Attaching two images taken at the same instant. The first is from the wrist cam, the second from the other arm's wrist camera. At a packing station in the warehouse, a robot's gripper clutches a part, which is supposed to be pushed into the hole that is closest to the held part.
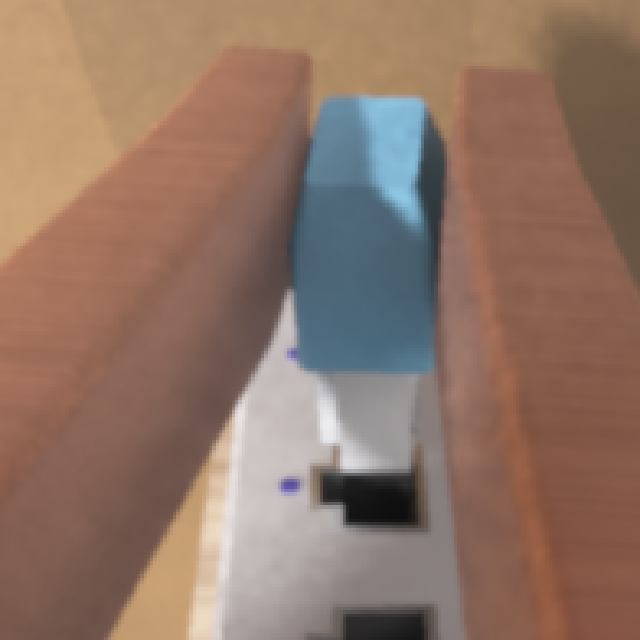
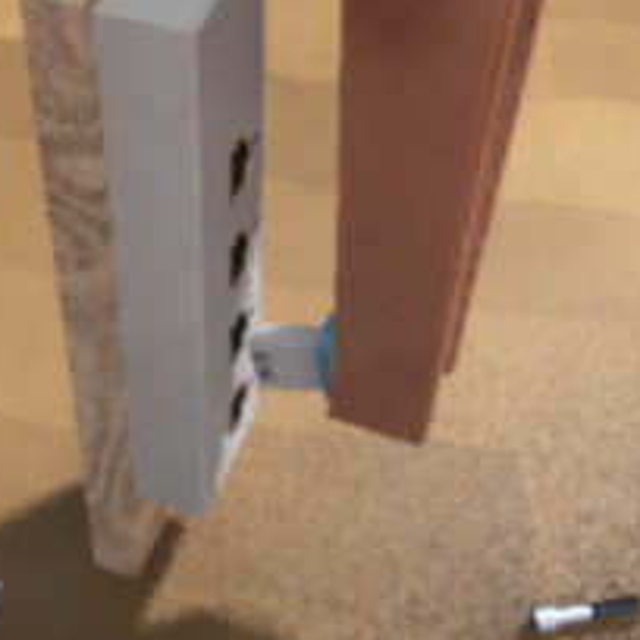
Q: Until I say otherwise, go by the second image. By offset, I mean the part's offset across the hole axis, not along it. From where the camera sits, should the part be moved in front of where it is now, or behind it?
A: in front
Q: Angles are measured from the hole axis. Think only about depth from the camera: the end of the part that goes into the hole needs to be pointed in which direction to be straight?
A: Toward the camera
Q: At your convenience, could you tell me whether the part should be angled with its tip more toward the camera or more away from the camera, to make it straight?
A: Toward
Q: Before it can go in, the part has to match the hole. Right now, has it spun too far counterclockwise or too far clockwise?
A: clockwise
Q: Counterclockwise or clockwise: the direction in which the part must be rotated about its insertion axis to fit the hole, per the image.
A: counterclockwise
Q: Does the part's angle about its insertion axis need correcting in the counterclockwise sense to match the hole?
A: Yes.
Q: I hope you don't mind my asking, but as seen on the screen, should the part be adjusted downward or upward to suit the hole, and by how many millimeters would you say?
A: Upward, 2 mm
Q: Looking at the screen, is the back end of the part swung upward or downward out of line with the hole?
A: upward
